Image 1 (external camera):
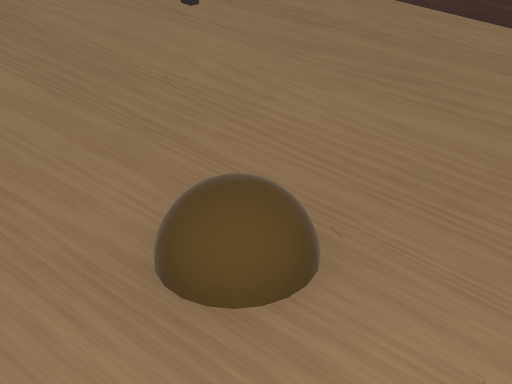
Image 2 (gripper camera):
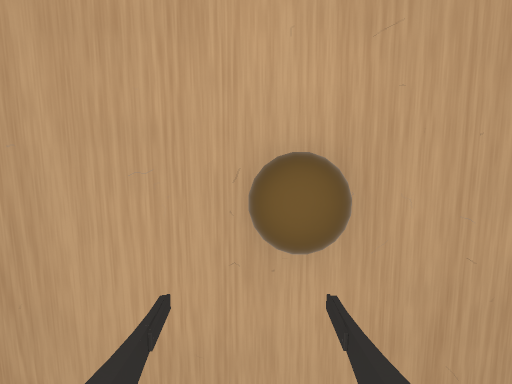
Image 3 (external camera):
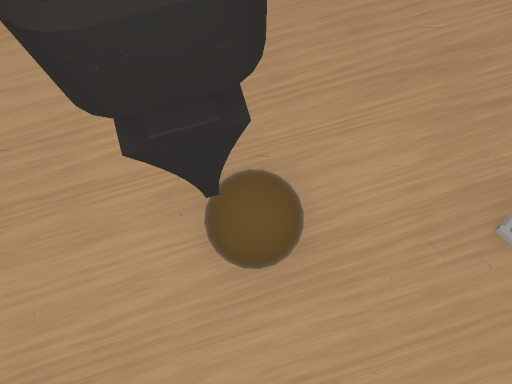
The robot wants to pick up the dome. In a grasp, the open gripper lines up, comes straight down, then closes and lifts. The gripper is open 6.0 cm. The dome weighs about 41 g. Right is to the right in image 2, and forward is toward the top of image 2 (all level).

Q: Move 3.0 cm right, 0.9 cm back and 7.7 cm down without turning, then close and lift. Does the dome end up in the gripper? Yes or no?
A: No

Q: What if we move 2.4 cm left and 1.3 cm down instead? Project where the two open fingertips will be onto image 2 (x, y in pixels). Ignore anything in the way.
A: (119, 288) and (263, 288)

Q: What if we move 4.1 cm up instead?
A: (140, 368) and (355, 367)

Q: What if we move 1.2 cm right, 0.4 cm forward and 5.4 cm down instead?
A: (214, 246) and (328, 246)

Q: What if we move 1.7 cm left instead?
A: (125, 301) and (281, 301)

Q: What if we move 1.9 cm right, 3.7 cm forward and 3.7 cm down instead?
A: (224, 190) and (352, 190)

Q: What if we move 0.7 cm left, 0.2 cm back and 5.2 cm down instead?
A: (178, 259) and (293, 260)

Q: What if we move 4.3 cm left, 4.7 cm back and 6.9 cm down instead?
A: (124, 323) and (226, 323)
